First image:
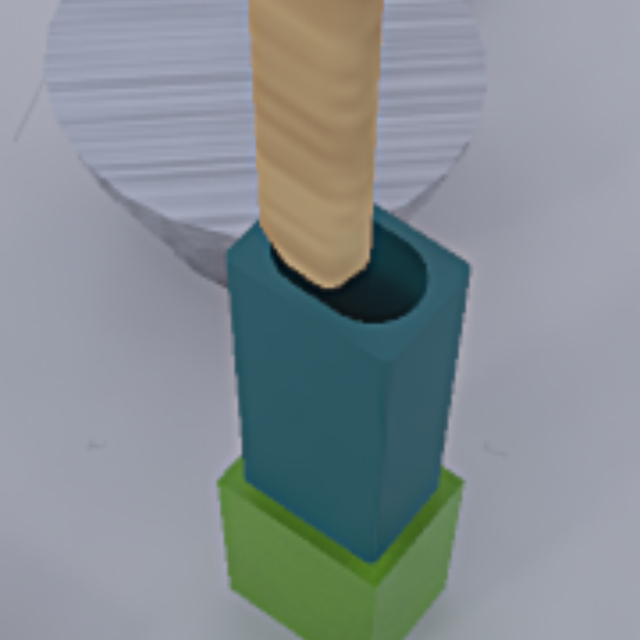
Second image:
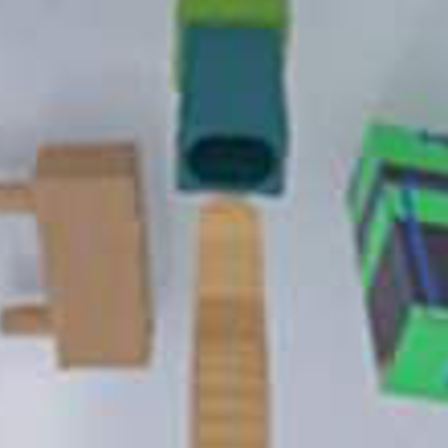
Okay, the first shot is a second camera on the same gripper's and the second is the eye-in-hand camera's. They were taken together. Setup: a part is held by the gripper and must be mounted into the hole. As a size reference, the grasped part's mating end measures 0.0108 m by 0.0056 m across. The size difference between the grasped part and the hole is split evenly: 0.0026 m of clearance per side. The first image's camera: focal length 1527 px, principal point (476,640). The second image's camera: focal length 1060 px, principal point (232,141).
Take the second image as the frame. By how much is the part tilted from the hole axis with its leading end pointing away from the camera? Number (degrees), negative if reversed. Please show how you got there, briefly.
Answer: If it were straight, the part would be seen about 34° from end-on
It's seen about 34° from end-on
Its back end leans 34 - 34 = 0°
So: 0
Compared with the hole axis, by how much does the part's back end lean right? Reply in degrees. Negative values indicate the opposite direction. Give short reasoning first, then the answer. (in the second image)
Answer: Leading end at (229,202)
50 mm back along its center line: (230,415)
If it were straight, that would be at (230,415)
The difference has a component of 0.0 px left
At about 7.68 px/mm, that's 0.0 / 7.68 = 0.0 mm
Its back end leans asin(0.0 / 50) = 0° that way
So: 0
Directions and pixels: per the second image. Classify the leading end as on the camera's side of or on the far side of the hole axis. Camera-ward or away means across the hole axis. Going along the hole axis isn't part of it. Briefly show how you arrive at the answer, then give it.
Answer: The second image: leading end at (229,202), hole at (231,161)
The first image: leading end at (314,262), hole at (349,261)
Let g be the gap along the axis, d the offset away from the second image's camera, and s the offset to the right in the second image
s ≈ -0.4 mm
In the second image it looks 7.1 mm out along the axis: 0.53 g + 0.85 d = 7.1
In the first image it looks -0.3 mm out along the axis: 0.61 g - 0.68 d - 0.42 s = -0.3
Solving: g = 5.0 mm, d = 5.2 mm
So: Far side
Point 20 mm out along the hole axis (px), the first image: (354,110)
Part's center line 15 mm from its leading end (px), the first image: (314,147)
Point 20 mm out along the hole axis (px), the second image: (231,227)
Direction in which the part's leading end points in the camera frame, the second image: [0.00, -0.51, 0.86]
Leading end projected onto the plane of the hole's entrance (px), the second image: (229,186)
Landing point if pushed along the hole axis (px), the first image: (314,297)
